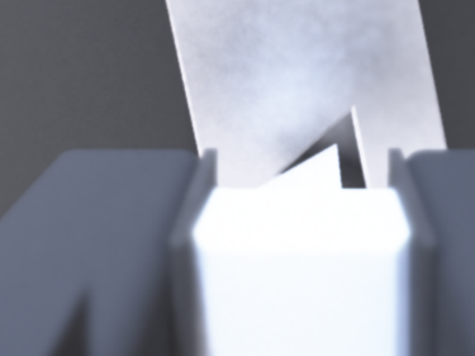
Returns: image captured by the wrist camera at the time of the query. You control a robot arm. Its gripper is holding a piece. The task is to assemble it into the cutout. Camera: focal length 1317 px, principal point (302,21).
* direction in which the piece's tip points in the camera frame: [0.01, -0.03, 1.00]
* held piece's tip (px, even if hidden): (309,189)
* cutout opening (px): (333,163)
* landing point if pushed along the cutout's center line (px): (308,170)
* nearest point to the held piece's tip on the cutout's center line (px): (335,181)
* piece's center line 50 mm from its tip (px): (303,284)
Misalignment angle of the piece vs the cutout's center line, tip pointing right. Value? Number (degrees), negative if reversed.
1
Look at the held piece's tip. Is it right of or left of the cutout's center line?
left
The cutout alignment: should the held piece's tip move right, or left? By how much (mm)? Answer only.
right, 3.2 mm
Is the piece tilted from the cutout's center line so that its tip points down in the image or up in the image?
down
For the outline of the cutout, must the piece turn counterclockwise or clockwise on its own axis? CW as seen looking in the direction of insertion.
counterclockwise
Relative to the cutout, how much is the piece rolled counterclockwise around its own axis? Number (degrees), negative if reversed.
-12
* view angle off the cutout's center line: 12 deg
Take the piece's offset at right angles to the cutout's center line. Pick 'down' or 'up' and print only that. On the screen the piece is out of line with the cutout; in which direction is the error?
down
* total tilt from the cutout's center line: 4 deg
